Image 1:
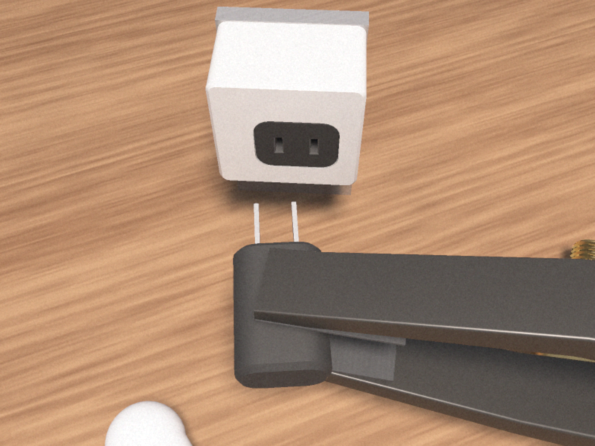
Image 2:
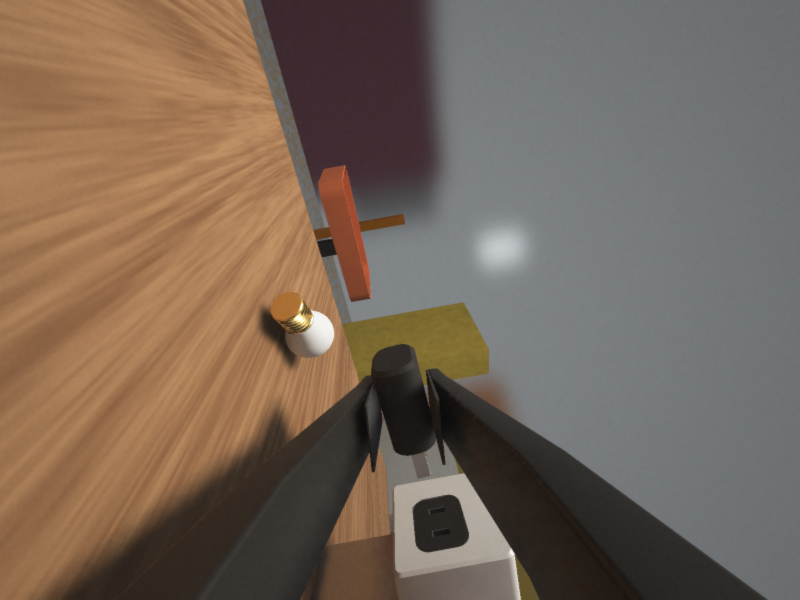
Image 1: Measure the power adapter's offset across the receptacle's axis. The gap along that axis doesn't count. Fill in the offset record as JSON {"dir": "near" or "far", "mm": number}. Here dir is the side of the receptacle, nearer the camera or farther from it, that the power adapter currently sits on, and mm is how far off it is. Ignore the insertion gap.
{"dir": "far", "mm": 3.5}
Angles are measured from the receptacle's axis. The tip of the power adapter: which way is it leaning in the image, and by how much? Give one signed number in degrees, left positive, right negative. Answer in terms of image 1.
7°
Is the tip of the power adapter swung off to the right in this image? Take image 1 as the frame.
No.
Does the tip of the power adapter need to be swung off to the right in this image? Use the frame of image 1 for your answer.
Yes.
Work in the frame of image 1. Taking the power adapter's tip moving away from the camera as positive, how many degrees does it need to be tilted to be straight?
4°
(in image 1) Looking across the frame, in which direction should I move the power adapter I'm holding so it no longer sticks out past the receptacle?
To the right.
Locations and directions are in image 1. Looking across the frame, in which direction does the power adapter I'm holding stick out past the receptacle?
To the left.
